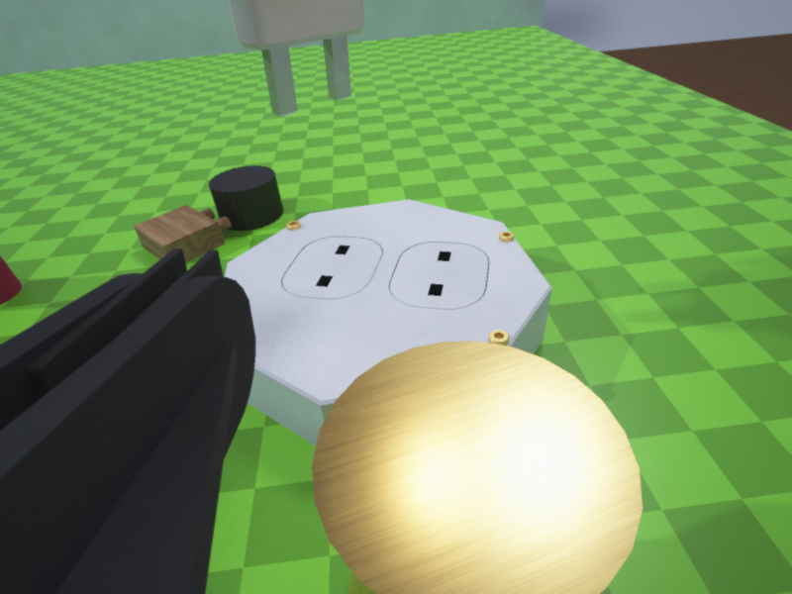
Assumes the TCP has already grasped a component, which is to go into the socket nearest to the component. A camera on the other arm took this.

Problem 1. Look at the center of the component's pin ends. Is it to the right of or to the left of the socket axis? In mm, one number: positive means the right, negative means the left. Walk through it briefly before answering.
Leading end at [314, 105], socket at [333, 264]
Gap along the axis ≈ 59.4 mm
Pushed straight in, it lands at [340, 264]
Its miss has a component of 6.3 px to the right
Scale that way ≈ 2.59 px/mm
Offset = 6.3 / 2.59 = 2.4 mm
=> +2.4
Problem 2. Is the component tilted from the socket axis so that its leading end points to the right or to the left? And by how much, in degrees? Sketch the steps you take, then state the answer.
Leading end at [314, 105]
20 mm back along its center line: [305, 32]
If it were straight, that would be at [302, 33]
The difference has a component of 3.0 px to the right
At about 3.52 px/mm, that's 3.0 / 3.52 = 0.9 mm
Its top leans asin(0.9 / 20) = 3° that way, so its leading end points to the left
=> left, 3°
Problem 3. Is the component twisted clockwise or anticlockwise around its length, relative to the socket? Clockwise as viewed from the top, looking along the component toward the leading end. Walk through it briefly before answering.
Across its leading end, its midline runs from [276, 116] to [347, 96]
Matched to the socket, that would run from [296, 119] to [329, 94]
So it's rolled about 30° clockwise
=> clockwise
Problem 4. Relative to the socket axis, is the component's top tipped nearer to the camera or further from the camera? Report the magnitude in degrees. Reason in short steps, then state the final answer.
Leading end at [314, 105]
20 mm back along its center line: [305, 32]
If it were straight, that would be at [302, 33]
The difference has a component of 0.0 px further from the camera
At about 0.52 px/mm, that's 0.0 / 0.52 = 0.0 mm
Its top leans asin(0.0 / 20) = 0° that way
=> 0°
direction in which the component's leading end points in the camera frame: [0.02, 0.80, 0.60]
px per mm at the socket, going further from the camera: 1.4
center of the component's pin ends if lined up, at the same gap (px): [306, 105]
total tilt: 2°
